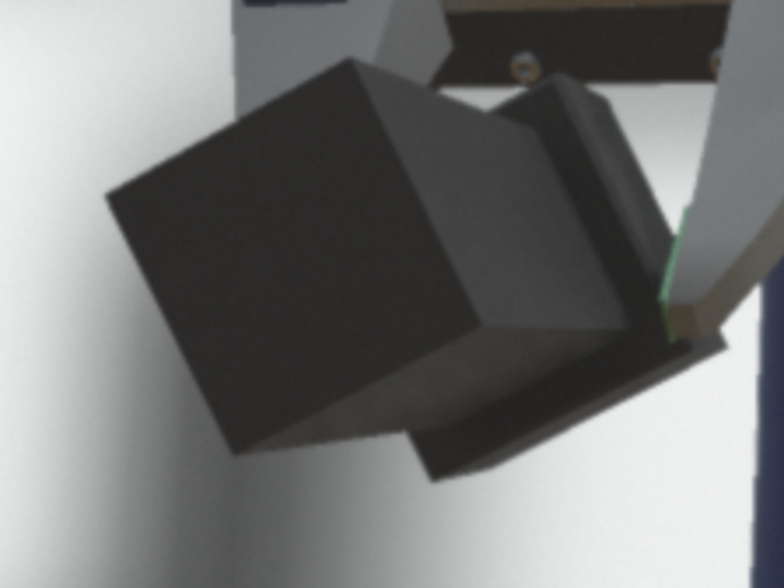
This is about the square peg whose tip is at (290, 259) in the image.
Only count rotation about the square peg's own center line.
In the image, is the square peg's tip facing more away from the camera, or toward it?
toward
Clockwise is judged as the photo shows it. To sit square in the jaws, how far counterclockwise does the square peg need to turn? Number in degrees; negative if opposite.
-26.7
